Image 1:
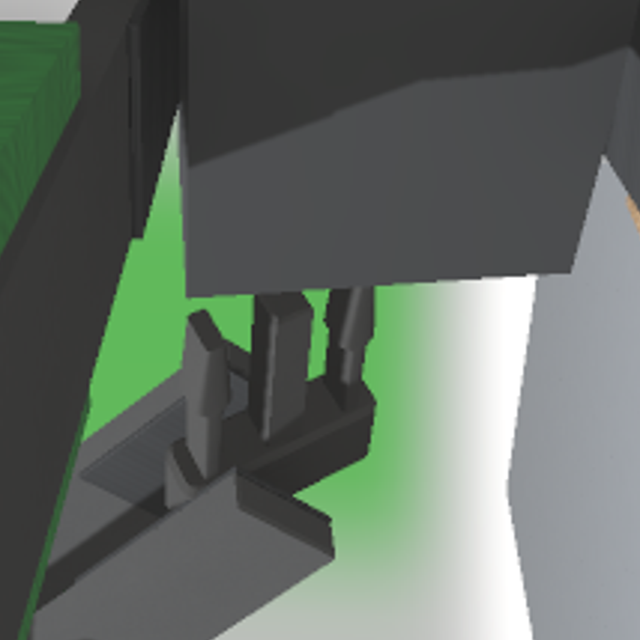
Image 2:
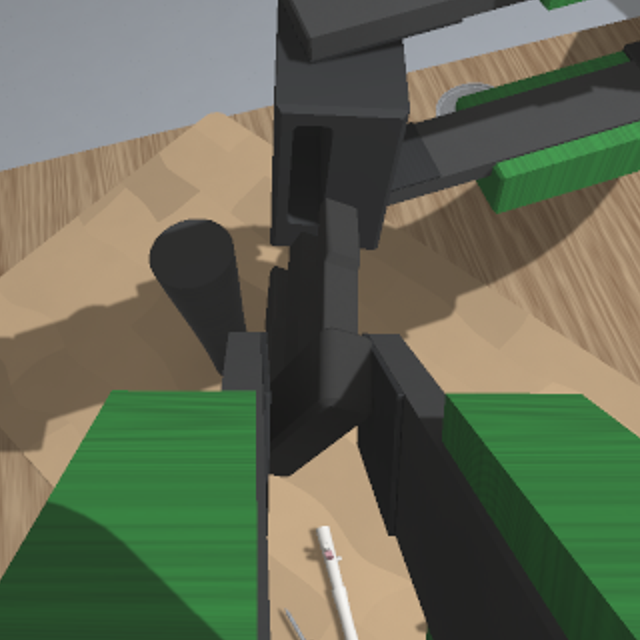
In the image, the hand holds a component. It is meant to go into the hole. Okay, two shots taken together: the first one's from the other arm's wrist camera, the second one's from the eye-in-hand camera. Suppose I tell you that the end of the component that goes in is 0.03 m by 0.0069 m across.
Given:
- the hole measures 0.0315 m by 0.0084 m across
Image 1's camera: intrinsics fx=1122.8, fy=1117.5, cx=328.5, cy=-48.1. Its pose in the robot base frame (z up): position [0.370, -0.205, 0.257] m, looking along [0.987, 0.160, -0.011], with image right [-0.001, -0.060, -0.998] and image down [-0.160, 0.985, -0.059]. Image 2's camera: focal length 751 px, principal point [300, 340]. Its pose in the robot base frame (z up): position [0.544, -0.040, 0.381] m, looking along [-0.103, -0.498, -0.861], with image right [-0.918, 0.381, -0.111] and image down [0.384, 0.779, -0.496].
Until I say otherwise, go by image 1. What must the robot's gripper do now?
Roll the component 22° anticlockwise, as seen from its rear end. Shift the component 5.3 mm to the right and 1.1 mm further from the camera. Then push it straight in.
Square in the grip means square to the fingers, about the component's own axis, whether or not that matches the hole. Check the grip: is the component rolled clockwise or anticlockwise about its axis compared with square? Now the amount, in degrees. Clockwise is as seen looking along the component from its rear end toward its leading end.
Clockwise, 22°
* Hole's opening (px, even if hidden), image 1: [334, 179]
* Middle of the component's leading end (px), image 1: [284, 297]
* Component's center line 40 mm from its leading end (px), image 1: [271, 461]
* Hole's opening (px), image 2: [308, 179]
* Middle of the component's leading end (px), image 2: [310, 242]
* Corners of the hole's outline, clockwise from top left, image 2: [293, 125], [334, 127], [321, 225], [286, 223]
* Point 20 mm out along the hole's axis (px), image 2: [309, 250]
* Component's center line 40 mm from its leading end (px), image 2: [305, 423]
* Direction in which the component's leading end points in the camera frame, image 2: [0.03, -0.86, 0.51]
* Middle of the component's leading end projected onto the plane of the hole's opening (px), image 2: [310, 161]
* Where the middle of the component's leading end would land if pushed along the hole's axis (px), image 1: [293, 180]
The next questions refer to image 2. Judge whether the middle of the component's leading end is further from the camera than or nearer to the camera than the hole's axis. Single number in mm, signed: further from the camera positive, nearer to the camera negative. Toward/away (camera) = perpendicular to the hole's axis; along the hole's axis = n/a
-5.4
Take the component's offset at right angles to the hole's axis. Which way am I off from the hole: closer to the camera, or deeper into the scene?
Closer to the camera.
